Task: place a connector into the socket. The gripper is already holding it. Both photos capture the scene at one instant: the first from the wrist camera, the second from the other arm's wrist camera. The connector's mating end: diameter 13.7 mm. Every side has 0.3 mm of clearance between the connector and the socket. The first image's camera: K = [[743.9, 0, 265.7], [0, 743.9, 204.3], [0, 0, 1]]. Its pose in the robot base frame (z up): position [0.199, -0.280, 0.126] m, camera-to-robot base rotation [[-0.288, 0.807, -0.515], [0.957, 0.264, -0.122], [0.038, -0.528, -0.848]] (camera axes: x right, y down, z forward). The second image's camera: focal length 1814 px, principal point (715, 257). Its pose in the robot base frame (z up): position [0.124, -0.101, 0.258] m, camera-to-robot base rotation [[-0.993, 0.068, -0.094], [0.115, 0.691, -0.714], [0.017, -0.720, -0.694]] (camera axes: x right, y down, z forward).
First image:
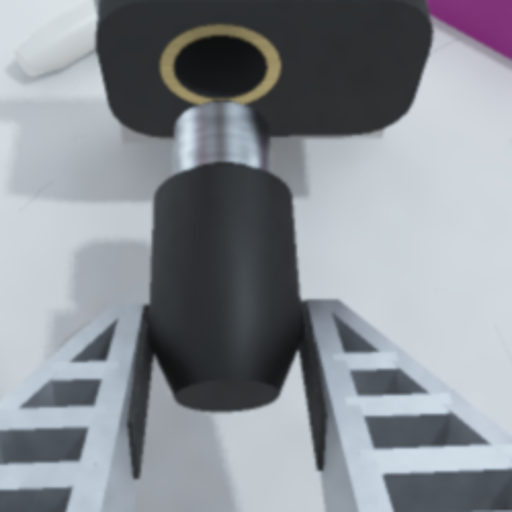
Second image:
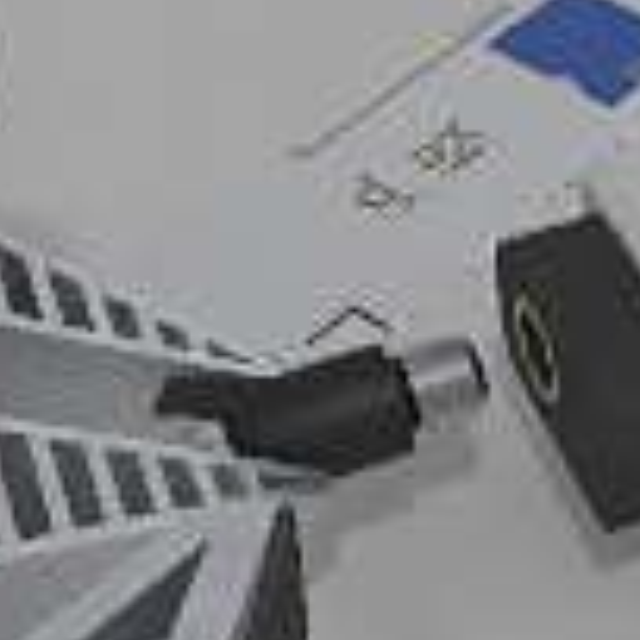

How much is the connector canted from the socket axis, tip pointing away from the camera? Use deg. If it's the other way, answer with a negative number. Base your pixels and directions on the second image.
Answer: 0
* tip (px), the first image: (221, 121)
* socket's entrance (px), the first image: (220, 68)
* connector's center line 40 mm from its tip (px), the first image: (227, 393)
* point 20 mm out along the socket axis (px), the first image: (222, 178)
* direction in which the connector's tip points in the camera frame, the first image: [-0.05, -0.85, 0.53]
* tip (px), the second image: (477, 369)
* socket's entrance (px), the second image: (536, 349)
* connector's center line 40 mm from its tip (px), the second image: (234, 451)
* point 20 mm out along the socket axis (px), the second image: (419, 388)
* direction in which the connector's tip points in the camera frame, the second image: [0.90, -0.29, 0.33]
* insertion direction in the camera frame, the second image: [0.90, -0.29, 0.33]
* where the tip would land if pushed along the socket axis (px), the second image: (536, 349)
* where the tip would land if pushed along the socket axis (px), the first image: (220, 68)
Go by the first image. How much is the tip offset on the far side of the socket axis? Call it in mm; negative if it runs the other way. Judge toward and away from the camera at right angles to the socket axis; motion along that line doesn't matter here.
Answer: 0.0
